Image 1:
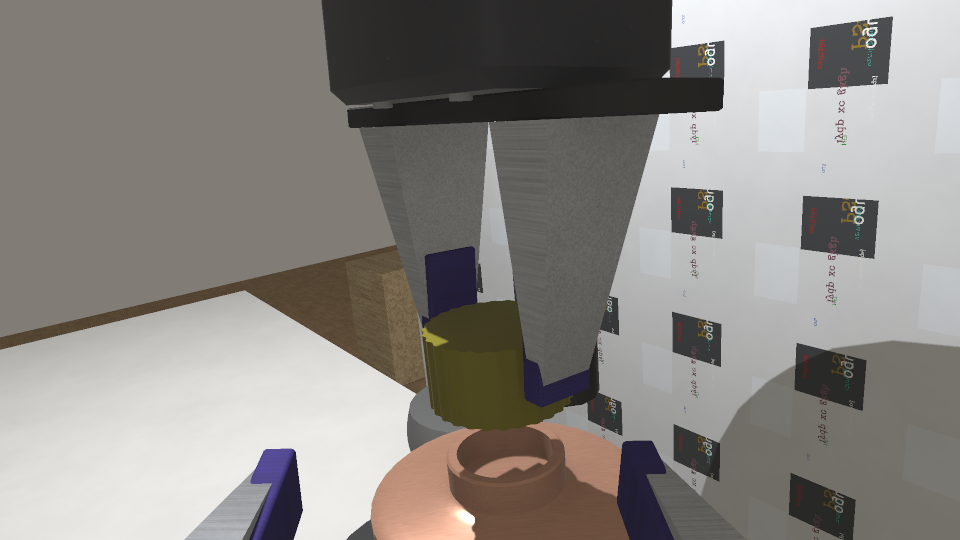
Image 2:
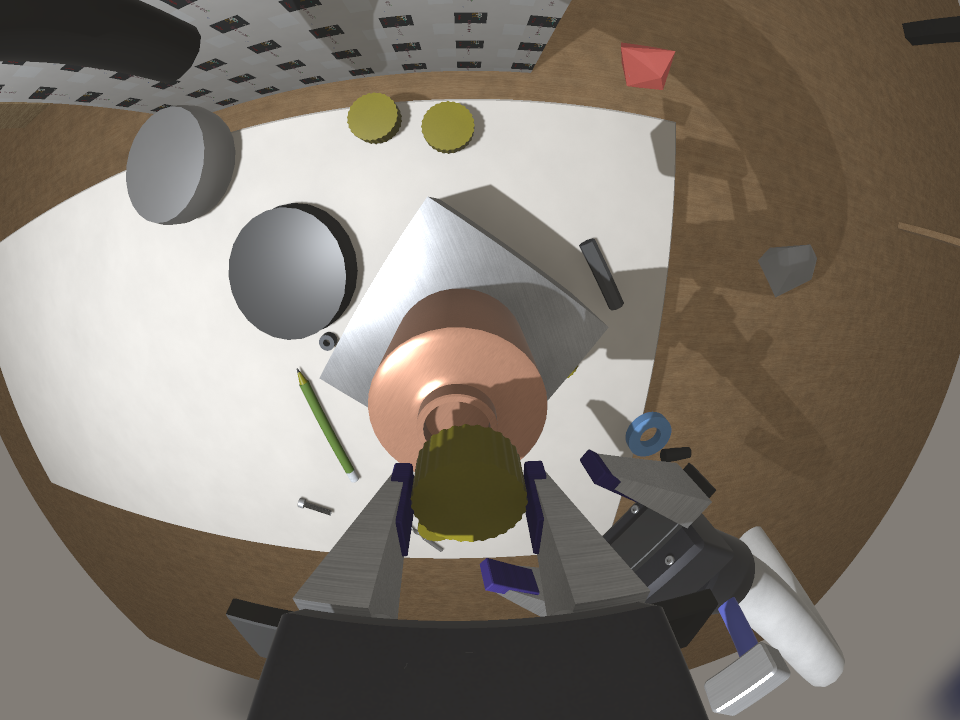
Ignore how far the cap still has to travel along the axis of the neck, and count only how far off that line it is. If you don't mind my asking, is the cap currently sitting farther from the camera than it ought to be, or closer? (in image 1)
closer

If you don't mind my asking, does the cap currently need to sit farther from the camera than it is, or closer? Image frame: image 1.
farther
